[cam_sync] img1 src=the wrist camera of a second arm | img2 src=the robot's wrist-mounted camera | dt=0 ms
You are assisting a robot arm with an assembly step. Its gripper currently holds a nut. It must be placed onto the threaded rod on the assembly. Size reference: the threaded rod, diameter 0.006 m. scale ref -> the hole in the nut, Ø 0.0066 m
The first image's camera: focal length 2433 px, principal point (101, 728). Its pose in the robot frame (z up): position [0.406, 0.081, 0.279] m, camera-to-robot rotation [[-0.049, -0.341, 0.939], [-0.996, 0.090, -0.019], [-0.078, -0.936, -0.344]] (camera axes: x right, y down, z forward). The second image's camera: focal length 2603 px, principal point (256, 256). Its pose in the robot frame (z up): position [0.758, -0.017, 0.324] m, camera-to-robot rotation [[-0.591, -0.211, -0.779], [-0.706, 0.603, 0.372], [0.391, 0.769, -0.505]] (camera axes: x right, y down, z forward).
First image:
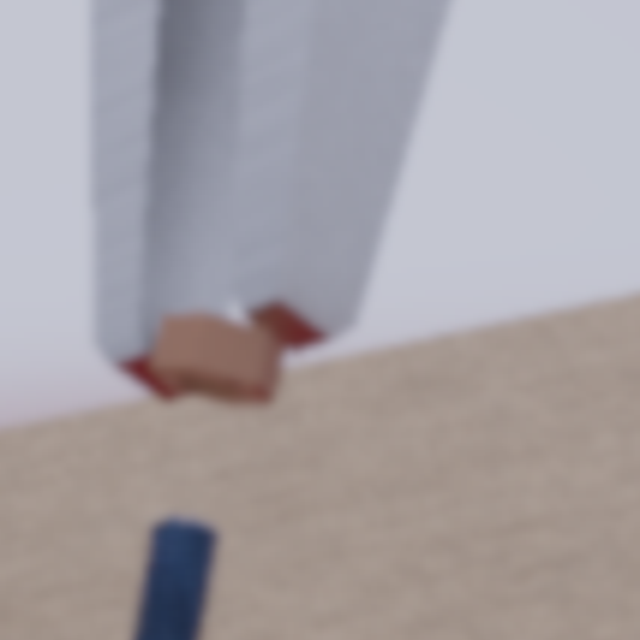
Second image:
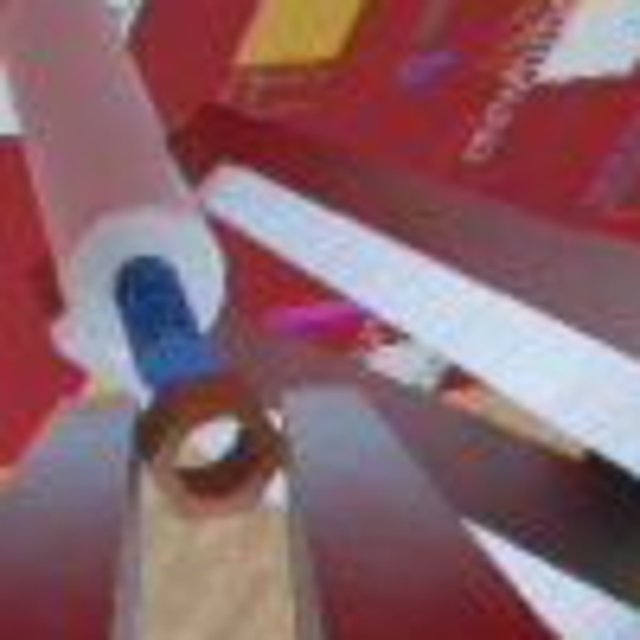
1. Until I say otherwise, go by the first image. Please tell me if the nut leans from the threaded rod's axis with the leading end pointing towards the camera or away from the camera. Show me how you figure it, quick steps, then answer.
Leading end at (212, 389)
10 mm back along its center line: (238, 276)
If it were straight, that would be at (231, 283)
The difference has a component of 10.4 px towards the camera
At about 5.31 px/mm, that's 10.4 / 5.31 = 2.0 mm
Its back end leans asin(2.0 / 10) = 12° that way, so its leading end points away from the camera
Final answer: Away
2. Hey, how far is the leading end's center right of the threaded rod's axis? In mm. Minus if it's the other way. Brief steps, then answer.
Leading end at (212, 389), threaded rod at (186, 529)
Gap along the axis ≈ 12.9 mm
Pushed straight on, it lands at (186, 529)
Its miss has a component of 0.0 px left
Scale that way ≈ 12.1 px/mm
Offset = 0.0 / 12.1 = 0.0 mm
Final answer: 0.0
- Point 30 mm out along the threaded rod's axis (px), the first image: (244, 209)
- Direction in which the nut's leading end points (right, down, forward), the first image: [-0.23, 0.97, -0.07]
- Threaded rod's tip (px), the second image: (174, 366)
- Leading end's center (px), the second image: (197, 428)
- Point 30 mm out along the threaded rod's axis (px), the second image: (231, 524)
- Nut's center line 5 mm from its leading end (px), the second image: (218, 459)
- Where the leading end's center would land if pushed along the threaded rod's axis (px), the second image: (174, 366)
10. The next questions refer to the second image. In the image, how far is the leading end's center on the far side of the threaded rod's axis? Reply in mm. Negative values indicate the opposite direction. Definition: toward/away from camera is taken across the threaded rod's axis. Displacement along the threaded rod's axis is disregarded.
0.0
